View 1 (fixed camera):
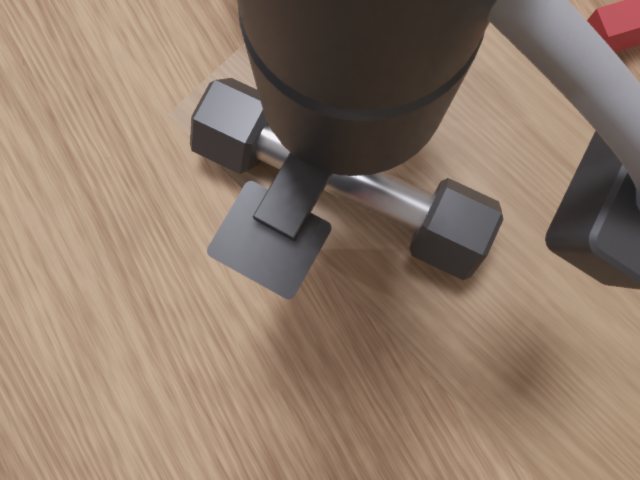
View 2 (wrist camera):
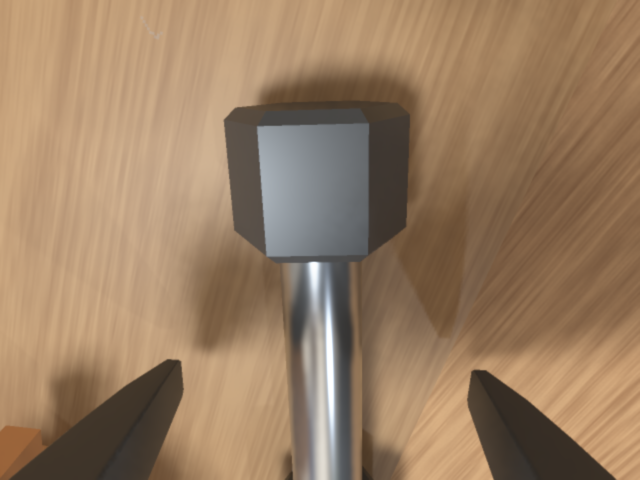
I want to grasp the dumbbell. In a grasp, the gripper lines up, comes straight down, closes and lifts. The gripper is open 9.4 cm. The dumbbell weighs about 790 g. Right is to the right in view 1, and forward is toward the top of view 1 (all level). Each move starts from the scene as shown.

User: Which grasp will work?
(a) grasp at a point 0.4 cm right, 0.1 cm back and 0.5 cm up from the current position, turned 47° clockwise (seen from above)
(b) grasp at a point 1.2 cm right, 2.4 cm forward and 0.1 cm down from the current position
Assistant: (b)
